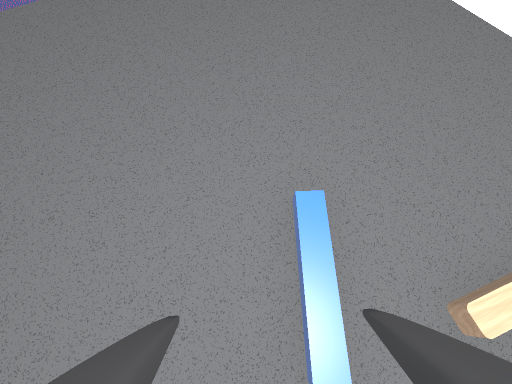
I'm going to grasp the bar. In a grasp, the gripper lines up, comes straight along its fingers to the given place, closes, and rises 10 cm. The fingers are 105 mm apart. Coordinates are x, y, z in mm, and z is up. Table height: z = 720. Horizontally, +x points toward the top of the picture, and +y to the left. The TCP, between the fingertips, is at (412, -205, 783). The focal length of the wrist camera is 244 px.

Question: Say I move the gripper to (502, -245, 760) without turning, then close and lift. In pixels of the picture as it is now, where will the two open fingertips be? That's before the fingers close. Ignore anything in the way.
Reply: (251, 192) and (379, 189)

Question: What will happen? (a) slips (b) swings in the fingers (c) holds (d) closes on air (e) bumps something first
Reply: d

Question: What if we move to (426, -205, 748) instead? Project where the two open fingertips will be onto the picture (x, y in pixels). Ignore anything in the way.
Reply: (195, 294) and (339, 289)
